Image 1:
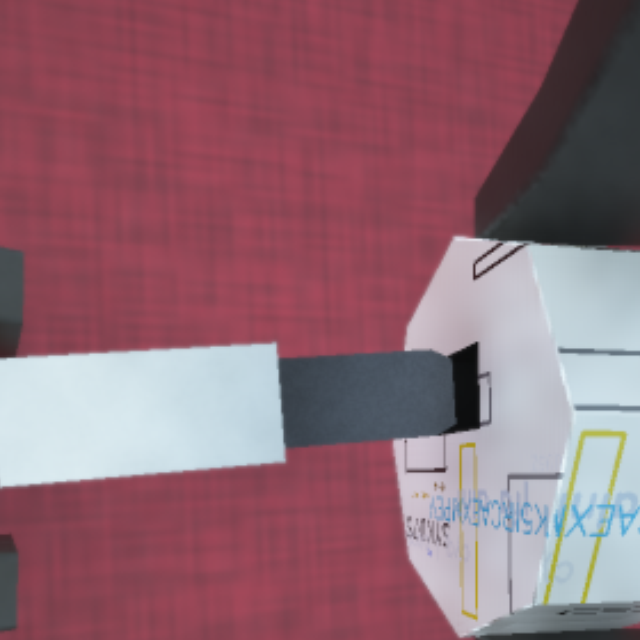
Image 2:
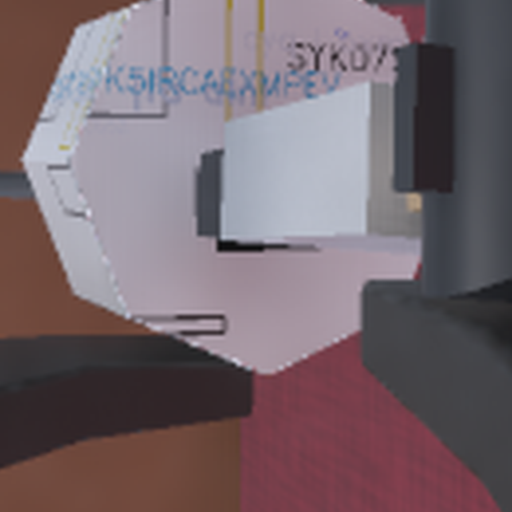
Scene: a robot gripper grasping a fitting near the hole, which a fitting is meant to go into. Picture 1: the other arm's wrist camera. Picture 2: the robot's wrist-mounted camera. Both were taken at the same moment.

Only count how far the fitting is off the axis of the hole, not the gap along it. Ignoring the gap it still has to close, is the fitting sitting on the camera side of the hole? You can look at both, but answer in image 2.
Yes
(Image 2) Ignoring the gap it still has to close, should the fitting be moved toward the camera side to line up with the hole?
No
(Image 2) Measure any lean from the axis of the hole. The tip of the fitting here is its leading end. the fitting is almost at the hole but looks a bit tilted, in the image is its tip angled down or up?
its tip is angled down.
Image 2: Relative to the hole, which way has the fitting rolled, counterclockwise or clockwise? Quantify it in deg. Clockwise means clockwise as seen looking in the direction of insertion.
5° clockwise
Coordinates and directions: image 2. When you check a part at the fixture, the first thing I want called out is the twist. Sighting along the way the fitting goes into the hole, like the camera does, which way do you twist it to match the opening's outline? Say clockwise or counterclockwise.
counterclockwise
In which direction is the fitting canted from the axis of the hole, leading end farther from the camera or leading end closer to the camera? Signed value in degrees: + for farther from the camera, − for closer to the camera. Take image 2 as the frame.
1
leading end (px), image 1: [436, 393]
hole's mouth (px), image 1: [455, 392]
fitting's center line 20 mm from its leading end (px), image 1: [275, 405]
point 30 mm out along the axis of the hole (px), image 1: [231, 387]
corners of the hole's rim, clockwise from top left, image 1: [434, 361], [478, 341], [480, 428], [435, 436]
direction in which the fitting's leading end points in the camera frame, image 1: [0.98, -0.08, 0.17]
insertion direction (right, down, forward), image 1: [0.99, 0.01, 0.17]
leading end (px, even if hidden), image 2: [239, 200]
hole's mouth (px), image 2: [270, 207]
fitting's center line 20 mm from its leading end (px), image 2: [323, 191]
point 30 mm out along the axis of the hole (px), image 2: [407, 222]
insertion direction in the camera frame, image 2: [-0.26, 0.03, 0.97]
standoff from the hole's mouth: 5.4 mm
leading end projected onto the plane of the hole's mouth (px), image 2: [221, 198]
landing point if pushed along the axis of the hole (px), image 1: [477, 394]
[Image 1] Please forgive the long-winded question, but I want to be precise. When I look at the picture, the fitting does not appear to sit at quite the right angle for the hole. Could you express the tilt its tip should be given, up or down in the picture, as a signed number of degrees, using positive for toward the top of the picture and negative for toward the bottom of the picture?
-5°
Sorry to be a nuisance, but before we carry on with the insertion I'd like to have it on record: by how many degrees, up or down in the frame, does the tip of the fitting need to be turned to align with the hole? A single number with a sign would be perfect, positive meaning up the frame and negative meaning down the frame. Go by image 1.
-5°
